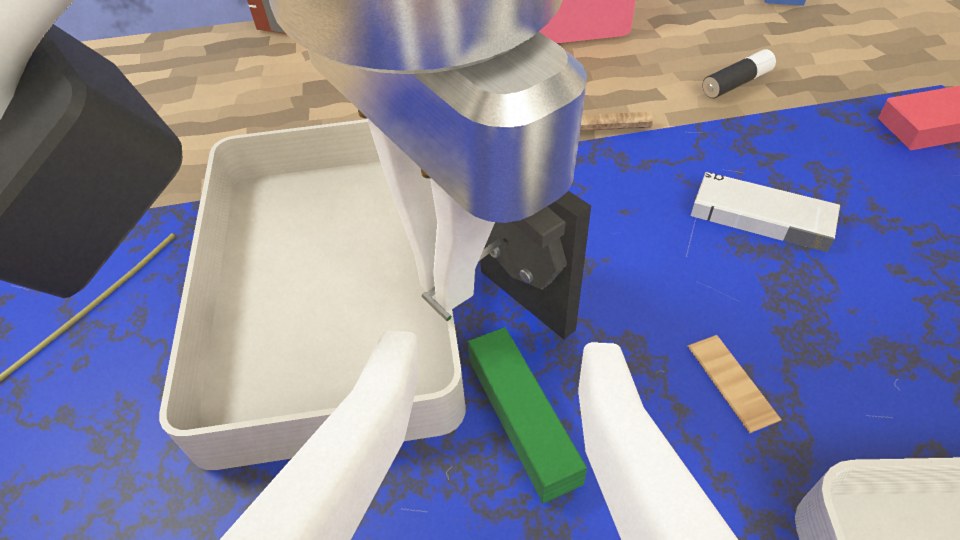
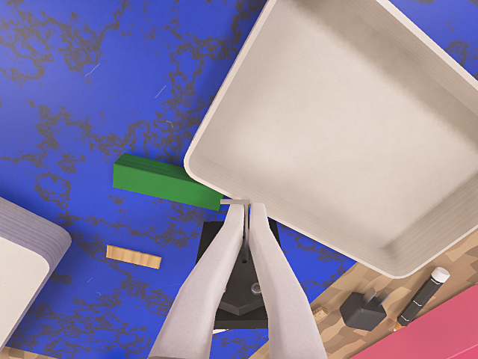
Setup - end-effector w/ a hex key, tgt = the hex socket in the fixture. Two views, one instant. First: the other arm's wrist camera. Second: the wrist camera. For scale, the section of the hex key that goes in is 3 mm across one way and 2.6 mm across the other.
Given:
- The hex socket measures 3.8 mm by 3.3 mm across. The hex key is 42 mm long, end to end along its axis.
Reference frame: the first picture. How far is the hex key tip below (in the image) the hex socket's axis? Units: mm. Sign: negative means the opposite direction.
-2
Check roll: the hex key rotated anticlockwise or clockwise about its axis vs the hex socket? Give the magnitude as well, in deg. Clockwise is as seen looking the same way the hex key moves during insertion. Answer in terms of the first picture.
Unclear from this view: somewhere between 46.0 degrees clockwise and 8.0 degrees anticlockwise. I'd look again from closer, or from another side.
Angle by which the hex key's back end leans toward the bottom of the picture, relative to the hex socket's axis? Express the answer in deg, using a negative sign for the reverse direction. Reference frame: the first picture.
1.9
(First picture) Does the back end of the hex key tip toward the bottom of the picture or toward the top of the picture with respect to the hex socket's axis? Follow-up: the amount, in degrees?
down, 1.9 degrees
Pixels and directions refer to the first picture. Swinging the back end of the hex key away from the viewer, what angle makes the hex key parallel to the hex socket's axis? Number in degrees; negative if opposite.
-4.2
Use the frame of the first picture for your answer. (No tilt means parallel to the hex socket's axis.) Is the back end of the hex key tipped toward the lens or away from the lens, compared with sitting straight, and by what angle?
Away from the lens, 4.2°
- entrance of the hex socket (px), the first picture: (506, 241)
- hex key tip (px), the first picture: (500, 241)
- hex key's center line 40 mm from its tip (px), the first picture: (426, 296)
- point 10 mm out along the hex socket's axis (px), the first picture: (488, 253)
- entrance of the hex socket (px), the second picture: (244, 261)
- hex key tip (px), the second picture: (247, 259)
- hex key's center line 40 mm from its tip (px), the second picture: (246, 201)
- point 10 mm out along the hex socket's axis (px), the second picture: (243, 249)
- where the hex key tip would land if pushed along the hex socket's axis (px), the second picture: (247, 261)
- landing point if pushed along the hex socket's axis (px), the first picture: (502, 239)
